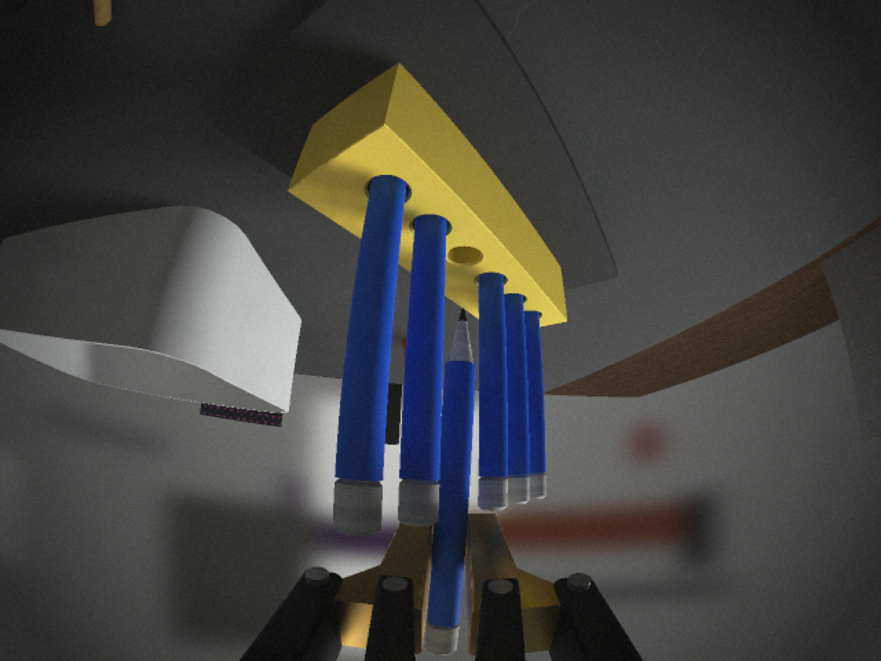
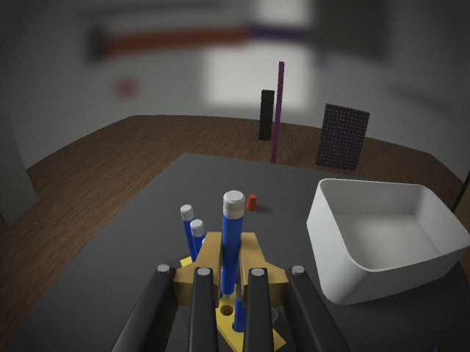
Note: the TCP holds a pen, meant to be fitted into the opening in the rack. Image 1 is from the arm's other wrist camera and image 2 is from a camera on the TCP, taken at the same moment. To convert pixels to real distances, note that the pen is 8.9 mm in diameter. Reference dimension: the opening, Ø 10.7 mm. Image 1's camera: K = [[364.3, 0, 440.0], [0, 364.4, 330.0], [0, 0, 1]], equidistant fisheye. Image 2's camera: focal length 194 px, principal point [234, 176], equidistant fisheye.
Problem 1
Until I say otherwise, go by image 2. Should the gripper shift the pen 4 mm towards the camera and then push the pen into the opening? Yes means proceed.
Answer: No. Swing the pen's back end 2 degrees left, pivoting on its leading end. Then make that move, and guide it straight in.
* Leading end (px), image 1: [463, 308]
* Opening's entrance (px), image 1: [464, 256]
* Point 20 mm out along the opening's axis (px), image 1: [464, 314]
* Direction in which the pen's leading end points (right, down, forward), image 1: [0.07, -0.93, 0.36]
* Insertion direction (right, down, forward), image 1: [0.03, -0.93, 0.36]
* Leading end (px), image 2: [227, 298]
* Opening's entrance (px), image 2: [227, 310]
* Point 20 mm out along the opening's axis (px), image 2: [226, 301]
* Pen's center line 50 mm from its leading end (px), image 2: [229, 266]
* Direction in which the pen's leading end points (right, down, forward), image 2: [-0.06, 0.86, 0.51]
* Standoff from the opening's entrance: 16 mm
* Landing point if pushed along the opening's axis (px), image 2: [227, 305]
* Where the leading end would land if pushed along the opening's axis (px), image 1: [463, 263]
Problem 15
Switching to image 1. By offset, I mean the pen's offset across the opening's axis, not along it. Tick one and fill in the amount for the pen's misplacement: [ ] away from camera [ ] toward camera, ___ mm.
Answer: Away from camera, 4 mm
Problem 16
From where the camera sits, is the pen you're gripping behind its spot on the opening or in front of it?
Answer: Behind
